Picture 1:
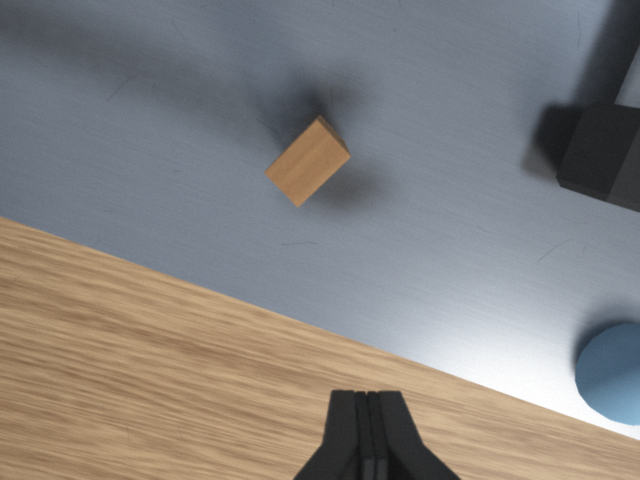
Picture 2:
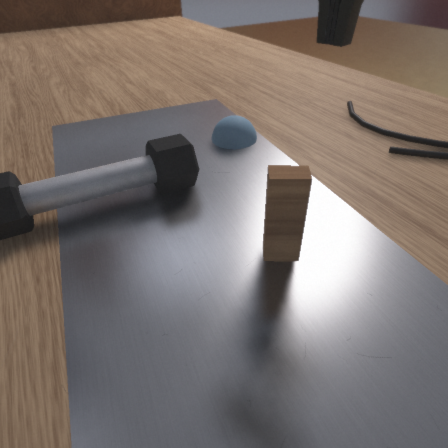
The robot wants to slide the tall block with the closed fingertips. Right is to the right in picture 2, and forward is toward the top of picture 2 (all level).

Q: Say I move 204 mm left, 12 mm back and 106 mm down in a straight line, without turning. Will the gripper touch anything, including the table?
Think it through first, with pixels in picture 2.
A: Path of the gripper's tip: [333, 43] to [39, 210]
Height above the table: 121 mm to 15 mm
After 205 mm, a finger hits the dumbbell at [66, 188].
Answer: Yes
